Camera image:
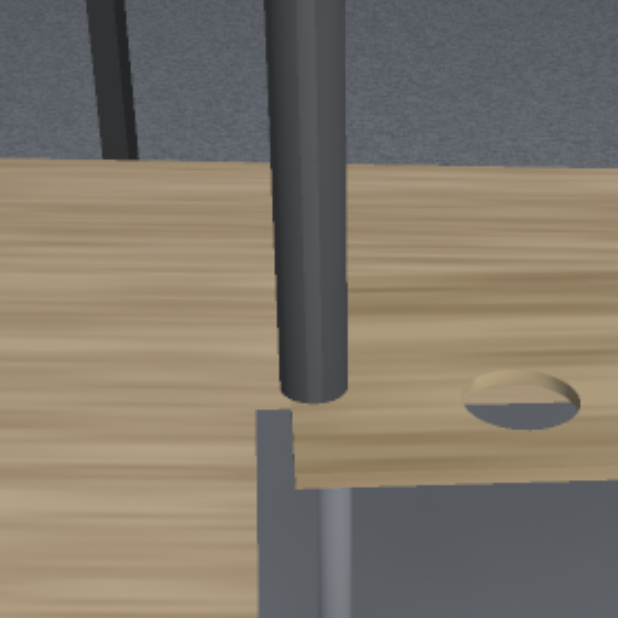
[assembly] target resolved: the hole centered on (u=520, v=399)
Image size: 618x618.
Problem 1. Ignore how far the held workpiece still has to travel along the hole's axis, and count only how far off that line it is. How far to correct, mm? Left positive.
-30.5 mm

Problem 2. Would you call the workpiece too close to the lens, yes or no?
Yes

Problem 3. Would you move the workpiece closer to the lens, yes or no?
No
